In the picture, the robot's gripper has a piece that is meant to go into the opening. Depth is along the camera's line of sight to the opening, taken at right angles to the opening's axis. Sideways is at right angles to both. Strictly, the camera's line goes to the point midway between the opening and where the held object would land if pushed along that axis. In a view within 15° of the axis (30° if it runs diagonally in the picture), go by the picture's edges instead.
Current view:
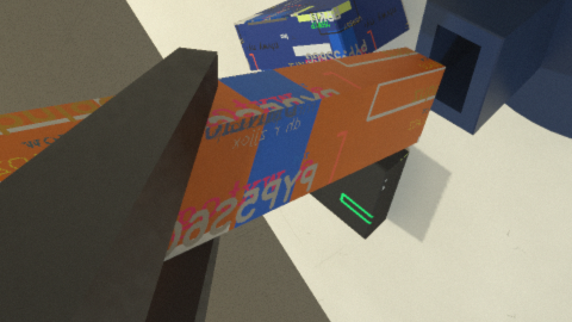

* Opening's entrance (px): (449, 69)
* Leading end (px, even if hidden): (413, 93)
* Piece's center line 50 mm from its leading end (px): (254, 144)
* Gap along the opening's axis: 15 mm
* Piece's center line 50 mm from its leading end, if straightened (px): (242, 226)
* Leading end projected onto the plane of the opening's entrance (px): (446, 68)
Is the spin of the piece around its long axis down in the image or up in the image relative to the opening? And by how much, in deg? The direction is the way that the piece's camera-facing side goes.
Up, 3 deg
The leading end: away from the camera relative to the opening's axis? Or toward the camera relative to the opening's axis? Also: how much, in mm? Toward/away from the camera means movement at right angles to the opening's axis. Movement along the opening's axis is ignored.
0 mm
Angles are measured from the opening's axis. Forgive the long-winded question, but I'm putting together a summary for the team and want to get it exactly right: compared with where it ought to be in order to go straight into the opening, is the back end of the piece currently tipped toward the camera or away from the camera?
Toward
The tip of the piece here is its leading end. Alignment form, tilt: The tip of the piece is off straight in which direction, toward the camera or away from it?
The tip is off straight by 15° away from the camera.
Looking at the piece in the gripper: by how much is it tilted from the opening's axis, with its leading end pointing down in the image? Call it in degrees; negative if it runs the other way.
10
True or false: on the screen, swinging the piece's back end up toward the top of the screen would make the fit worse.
True
